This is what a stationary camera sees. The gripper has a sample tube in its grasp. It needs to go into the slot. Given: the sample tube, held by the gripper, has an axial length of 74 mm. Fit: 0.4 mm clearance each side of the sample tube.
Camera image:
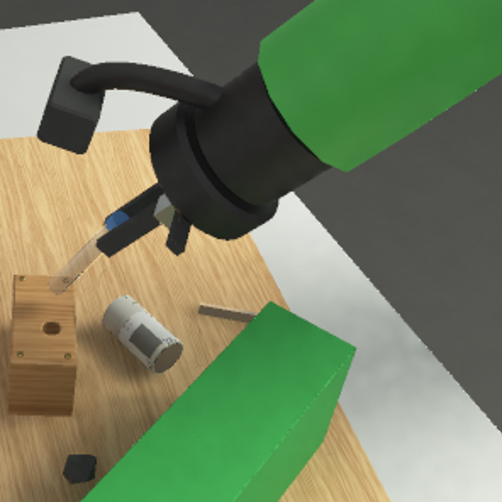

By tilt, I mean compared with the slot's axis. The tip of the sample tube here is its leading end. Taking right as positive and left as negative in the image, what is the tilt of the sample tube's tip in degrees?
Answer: -27°
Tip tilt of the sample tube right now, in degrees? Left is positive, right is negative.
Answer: +27°
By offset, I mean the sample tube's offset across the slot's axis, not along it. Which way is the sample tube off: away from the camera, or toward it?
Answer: away
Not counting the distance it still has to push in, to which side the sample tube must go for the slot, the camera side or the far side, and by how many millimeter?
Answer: To the camera side, 19 mm.
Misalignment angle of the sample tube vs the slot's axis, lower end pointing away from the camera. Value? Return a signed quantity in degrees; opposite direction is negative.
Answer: 9
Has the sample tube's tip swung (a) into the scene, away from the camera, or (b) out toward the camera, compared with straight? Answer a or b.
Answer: a
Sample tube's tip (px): (55, 288)
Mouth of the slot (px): (51, 327)
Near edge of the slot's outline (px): (50, 334)
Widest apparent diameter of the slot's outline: 18 px
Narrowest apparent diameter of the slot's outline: 13 px
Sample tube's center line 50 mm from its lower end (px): (99, 243)
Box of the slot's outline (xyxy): [42, 321, 60, 334]
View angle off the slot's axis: 44°
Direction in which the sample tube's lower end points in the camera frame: [-0.51, 0.55, 0.66]
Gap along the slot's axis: 14 mm
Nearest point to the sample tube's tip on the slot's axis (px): (52, 310)
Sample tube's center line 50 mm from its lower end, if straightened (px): (60, 224)
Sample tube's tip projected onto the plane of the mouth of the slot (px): (53, 304)
